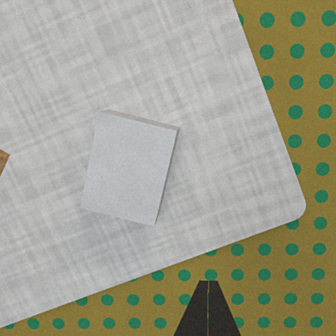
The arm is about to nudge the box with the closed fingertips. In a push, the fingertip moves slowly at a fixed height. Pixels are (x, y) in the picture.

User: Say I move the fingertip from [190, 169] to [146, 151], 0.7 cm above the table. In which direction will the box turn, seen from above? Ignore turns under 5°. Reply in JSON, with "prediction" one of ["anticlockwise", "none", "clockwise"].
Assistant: {"prediction": "anticlockwise"}
